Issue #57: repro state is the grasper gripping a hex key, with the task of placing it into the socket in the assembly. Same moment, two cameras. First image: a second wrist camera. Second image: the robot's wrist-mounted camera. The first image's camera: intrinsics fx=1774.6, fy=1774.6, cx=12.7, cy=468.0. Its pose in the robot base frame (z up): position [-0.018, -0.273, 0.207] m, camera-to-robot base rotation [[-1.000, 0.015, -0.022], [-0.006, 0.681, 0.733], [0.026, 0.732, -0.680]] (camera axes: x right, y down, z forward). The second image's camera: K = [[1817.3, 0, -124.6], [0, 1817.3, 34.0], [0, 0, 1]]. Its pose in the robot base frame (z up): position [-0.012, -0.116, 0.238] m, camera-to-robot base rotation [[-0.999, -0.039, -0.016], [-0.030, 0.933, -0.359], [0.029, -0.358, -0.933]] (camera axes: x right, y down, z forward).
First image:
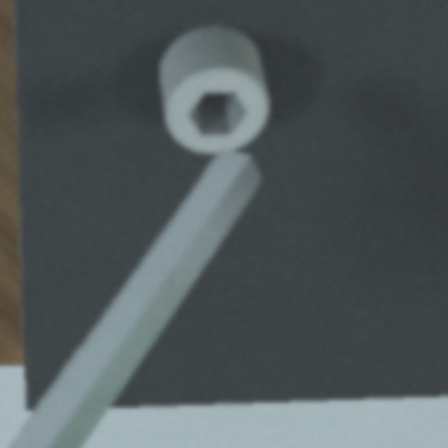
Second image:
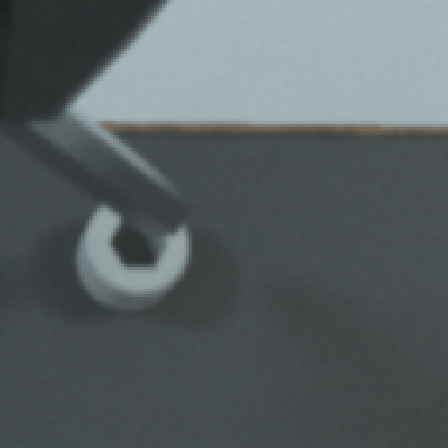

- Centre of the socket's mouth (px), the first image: (217, 113)
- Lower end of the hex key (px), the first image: (236, 170)
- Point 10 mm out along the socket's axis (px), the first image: (228, 173)
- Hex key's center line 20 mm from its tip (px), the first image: (154, 289)
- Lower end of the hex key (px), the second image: (163, 213)
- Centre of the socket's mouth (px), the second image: (138, 243)
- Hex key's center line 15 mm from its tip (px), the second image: (110, 172)
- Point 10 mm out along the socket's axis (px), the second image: (155, 217)
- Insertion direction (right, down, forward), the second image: [-0.03, 0.36, 0.93]
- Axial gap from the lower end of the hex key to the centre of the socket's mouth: 10.1 mm
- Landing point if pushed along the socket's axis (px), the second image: (145, 239)
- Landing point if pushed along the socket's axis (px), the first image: (225, 110)

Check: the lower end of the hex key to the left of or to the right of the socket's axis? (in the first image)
Right

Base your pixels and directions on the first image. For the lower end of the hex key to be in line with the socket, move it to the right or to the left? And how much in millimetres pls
0.9 mm left

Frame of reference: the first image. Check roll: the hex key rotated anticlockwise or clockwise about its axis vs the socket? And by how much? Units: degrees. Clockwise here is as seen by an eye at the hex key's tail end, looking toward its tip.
0 deg

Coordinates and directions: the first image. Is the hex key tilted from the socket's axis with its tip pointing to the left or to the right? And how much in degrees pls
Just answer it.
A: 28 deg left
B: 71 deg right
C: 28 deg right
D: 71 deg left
C

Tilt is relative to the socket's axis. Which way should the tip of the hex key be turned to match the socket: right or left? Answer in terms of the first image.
Left

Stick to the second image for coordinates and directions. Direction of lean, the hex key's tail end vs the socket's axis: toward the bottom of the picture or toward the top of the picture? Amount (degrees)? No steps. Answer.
1 deg up
